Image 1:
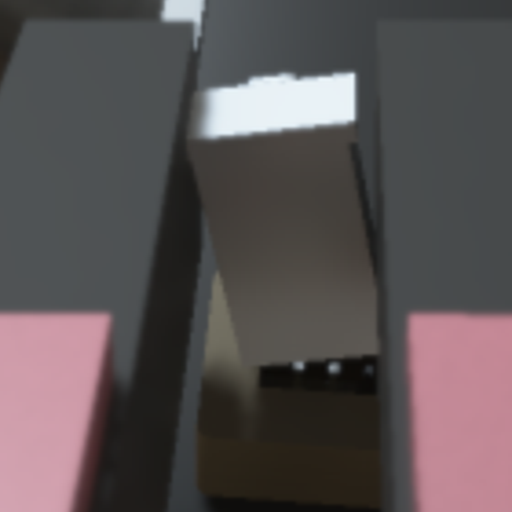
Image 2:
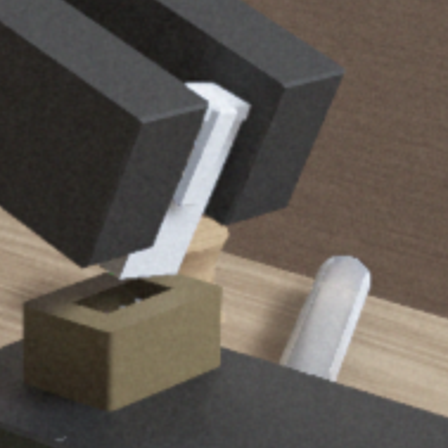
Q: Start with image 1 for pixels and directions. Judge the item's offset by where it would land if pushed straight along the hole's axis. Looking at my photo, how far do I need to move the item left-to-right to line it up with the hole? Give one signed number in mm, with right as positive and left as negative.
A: +1.7 mm
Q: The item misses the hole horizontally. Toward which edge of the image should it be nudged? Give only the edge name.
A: right
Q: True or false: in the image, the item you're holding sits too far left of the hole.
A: True
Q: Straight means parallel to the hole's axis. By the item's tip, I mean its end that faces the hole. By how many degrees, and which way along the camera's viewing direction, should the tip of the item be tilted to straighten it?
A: 15° away from the camera
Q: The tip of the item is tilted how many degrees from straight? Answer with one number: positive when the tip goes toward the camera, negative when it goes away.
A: +15°
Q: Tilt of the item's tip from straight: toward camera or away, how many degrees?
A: Toward, 15°
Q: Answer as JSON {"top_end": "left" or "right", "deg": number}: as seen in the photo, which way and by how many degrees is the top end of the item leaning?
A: {"top_end": "left", "deg": 14}
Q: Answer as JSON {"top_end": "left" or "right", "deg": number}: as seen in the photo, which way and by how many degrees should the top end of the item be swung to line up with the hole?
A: {"top_end": "right", "deg": 14}
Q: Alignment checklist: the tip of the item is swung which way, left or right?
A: right
